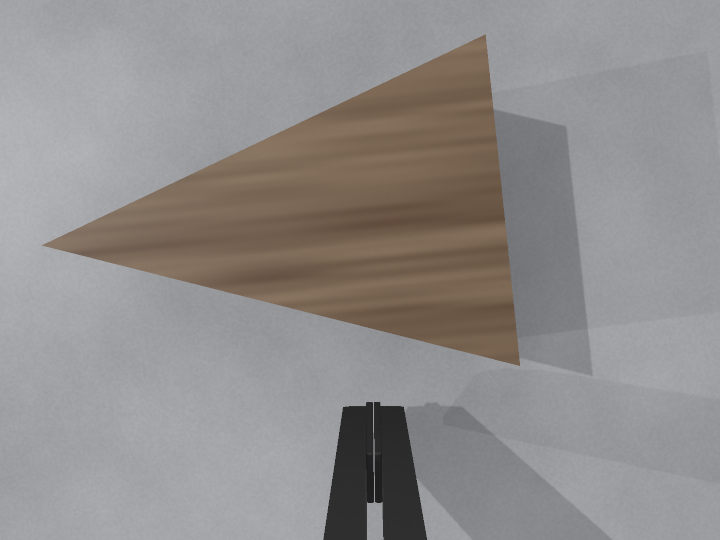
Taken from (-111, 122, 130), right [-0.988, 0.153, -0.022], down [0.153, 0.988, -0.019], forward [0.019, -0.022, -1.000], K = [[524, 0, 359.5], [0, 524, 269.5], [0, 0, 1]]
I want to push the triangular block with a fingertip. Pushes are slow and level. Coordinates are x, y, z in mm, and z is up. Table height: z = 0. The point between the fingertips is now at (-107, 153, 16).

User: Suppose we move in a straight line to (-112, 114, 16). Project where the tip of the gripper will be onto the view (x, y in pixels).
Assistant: (368, 241)

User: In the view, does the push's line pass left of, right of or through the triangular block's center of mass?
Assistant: Right of it

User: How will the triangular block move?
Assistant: It slides, and turns counterclockwise by about 20° (seen from above).

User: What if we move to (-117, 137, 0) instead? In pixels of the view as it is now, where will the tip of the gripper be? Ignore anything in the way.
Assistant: (401, 336)
